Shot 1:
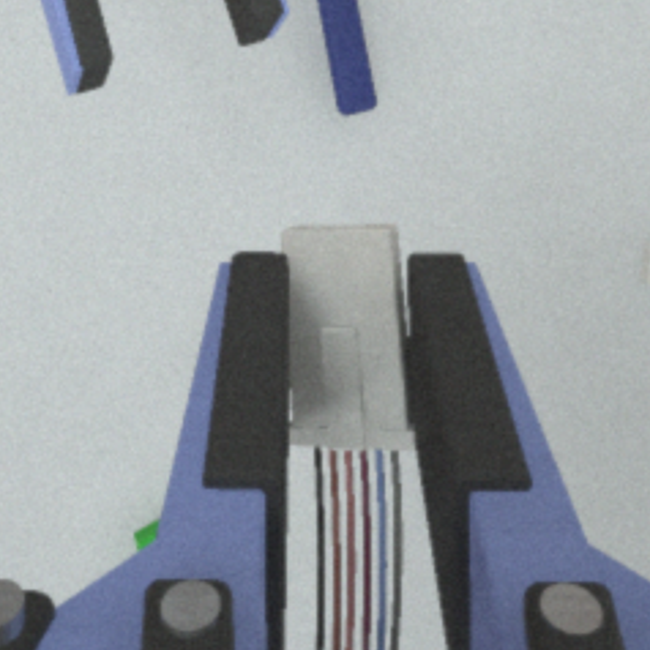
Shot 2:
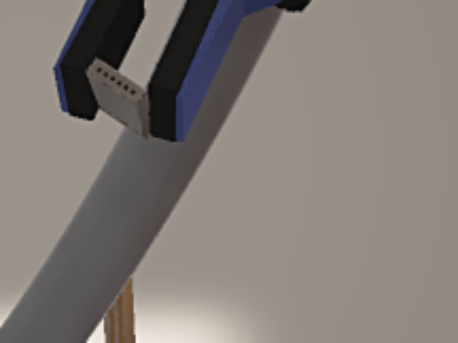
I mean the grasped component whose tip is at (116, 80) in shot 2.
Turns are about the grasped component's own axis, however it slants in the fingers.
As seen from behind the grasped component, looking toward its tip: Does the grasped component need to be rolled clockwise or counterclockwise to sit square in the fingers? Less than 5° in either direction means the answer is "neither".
clockwise
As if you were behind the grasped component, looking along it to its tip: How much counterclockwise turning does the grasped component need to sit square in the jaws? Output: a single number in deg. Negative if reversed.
-19
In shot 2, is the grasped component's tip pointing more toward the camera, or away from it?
toward
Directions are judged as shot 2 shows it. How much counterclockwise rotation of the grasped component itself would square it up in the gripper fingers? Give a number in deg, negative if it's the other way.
19
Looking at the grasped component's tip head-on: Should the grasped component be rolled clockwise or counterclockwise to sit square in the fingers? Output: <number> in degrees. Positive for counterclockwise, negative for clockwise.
19
